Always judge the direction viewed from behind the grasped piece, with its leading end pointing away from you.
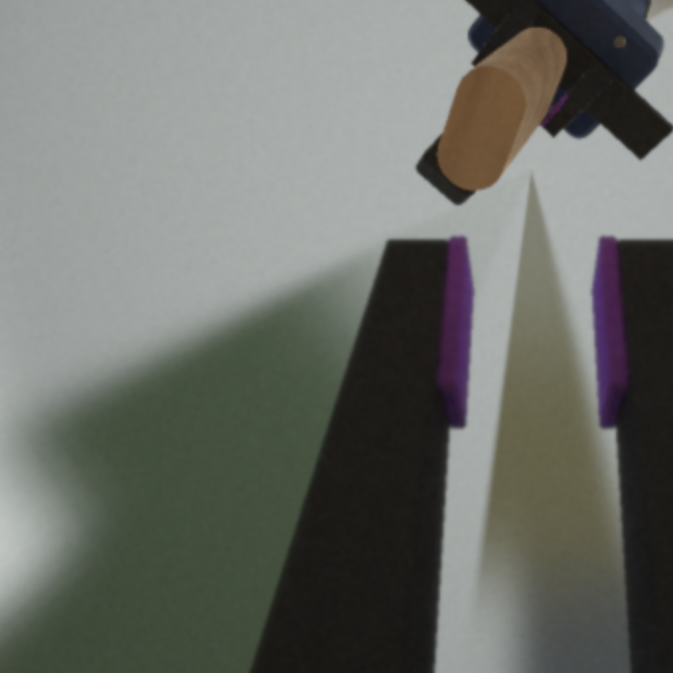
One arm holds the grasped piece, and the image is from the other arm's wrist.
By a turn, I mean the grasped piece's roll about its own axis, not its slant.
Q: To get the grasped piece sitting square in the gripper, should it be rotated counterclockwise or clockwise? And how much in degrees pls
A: 19.9° counterclockwise
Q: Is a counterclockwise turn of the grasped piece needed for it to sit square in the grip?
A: yes
